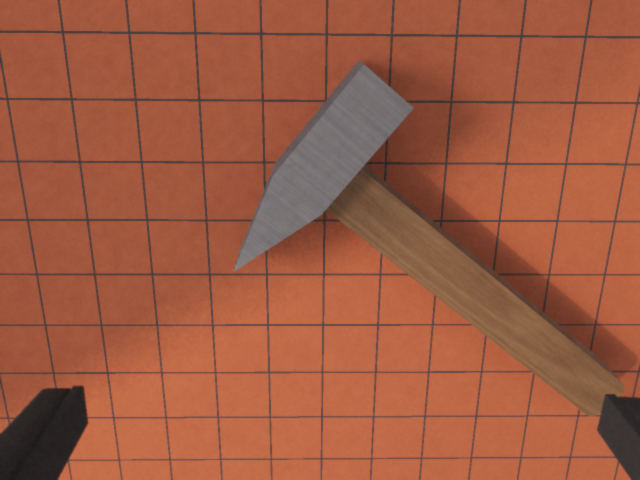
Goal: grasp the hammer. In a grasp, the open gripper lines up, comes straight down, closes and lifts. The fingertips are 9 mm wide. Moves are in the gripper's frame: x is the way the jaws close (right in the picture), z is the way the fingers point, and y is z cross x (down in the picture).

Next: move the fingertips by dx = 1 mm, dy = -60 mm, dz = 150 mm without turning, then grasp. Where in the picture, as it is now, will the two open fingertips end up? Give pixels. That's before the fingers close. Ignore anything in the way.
(201, 55) and (463, 63)

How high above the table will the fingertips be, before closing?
17 mm

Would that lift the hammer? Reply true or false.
false

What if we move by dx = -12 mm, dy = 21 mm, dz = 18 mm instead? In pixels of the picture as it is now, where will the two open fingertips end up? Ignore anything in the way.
(70, 433) and (503, 439)

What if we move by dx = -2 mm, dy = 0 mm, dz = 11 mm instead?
(94, 374) and (568, 381)

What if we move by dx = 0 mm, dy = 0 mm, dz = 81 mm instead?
(170, 256) and (490, 263)

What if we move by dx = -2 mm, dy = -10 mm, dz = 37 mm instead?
(126, 285) and (536, 294)

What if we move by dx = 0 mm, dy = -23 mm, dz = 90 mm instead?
(172, 182) and (491, 190)

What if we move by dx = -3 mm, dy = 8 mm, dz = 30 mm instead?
(119, 358) and (531, 365)
